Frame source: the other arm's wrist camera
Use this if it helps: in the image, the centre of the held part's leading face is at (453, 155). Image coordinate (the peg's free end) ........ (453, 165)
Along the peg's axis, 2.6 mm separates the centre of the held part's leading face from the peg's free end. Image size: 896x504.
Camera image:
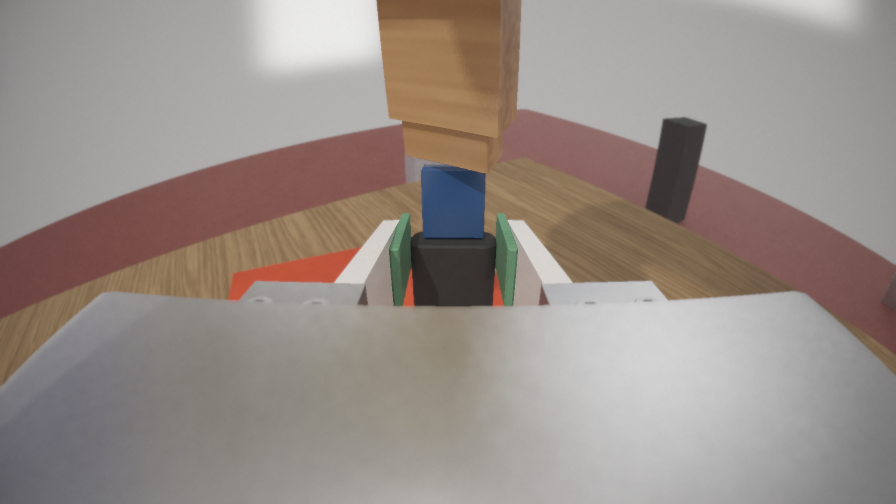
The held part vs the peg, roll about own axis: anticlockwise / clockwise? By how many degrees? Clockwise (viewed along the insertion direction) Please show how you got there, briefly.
Across its leading end, its midline runs from (414, 147) to (495, 165)
Matched to the peg, that would run from (408, 156) to (498, 155)
So it's rolled about 26° clockwise
=> 26° clockwise

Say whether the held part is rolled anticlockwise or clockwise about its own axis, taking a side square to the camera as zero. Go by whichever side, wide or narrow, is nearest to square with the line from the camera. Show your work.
Across its leading end, its midline runs from (414, 147) to (495, 165)
Square to the camera, that would run from (408, 157) to (498, 154)
So it's rolled about 28° clockwise
=> Clockwise

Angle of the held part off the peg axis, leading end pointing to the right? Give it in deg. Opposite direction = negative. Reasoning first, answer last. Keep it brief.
Leading end at (453, 155)
30 mm back along its center line: (449, 33)
If it were straight, that would be at (453, 32)
The difference has a component of 3.8 px to the left
At about 4.57 px/mm, that's 3.8 / 4.57 = 0.8 mm
Its back end leans asin(0.8 / 30) = 2° that way, so its leading end points to the right
=> 2

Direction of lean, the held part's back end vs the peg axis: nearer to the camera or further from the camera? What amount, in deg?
18° nearer

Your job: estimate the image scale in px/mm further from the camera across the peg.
0.9

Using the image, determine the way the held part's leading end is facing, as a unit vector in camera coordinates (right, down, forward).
[0.03, 0.73, 0.69]

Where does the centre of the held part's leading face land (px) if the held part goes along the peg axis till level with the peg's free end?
(453, 165)
